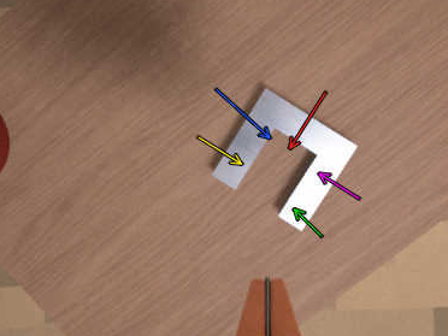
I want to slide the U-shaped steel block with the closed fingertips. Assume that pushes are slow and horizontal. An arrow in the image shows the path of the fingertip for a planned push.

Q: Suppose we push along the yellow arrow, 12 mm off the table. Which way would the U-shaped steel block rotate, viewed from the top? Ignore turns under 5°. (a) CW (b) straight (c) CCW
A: c
